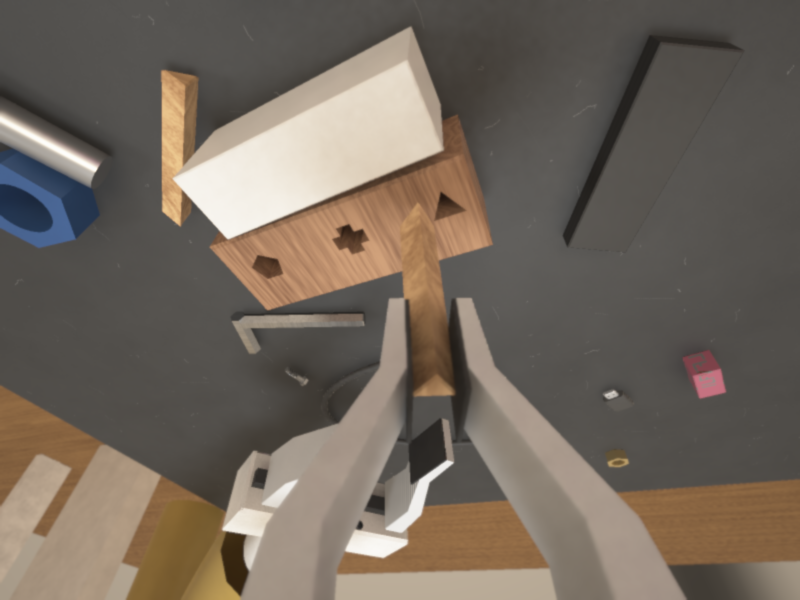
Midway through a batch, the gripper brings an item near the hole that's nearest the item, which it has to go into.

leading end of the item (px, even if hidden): (417, 217)
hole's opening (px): (447, 207)
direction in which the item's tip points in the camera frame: [-0.04, -0.77, 0.64]

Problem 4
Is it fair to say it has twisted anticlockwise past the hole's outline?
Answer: No

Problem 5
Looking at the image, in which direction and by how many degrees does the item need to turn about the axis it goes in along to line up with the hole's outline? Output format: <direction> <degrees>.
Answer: counterclockwise 23

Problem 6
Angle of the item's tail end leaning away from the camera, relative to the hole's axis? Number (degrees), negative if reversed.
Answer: 6

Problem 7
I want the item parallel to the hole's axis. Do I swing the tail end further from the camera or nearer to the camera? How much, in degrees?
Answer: nearer, 6°

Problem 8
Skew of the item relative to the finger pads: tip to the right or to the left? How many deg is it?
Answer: left, 2°

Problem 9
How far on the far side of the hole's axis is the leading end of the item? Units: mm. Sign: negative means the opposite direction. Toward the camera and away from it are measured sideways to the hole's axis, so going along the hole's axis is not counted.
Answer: -2.5

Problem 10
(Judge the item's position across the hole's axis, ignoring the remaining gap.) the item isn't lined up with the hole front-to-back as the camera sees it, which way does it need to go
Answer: back, away from the camera

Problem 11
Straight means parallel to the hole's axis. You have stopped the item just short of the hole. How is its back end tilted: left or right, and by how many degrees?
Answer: Right, 4°

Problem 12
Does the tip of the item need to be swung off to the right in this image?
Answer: Yes.

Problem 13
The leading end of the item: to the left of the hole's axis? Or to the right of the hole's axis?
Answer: left
